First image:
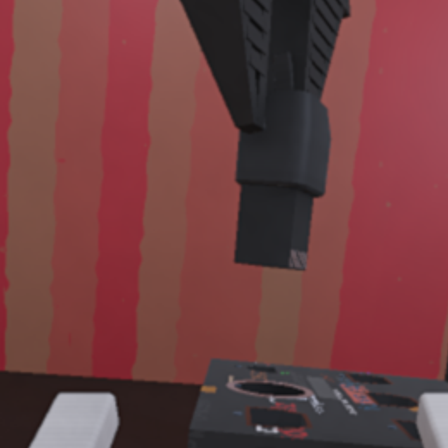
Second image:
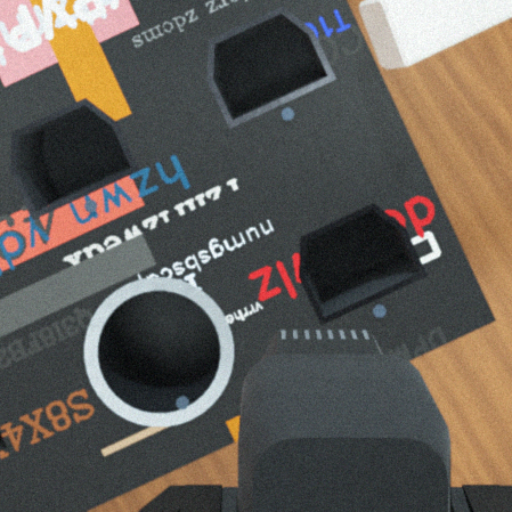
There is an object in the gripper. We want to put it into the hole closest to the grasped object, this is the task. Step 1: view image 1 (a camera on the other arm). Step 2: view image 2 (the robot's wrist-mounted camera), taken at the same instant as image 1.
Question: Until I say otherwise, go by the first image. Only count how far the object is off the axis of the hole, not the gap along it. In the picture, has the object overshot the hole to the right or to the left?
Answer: It has overshot to the left.
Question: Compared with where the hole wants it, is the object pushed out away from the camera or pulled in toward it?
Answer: Pushed out
